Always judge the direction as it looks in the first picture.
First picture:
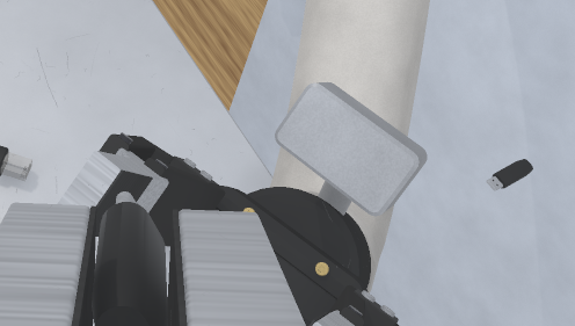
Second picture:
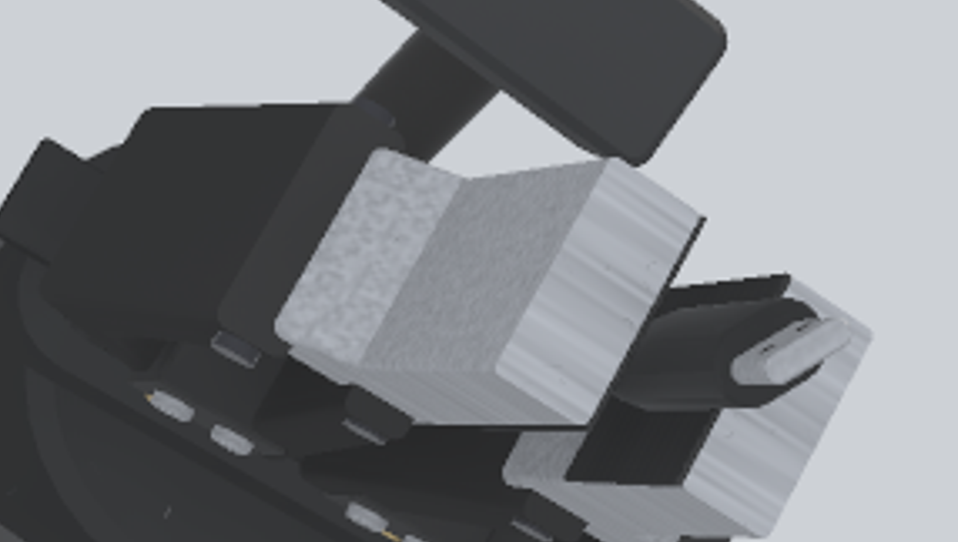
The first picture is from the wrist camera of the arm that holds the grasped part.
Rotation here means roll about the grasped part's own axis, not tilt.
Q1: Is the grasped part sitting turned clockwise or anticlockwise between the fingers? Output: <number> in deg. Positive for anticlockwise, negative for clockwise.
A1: 30
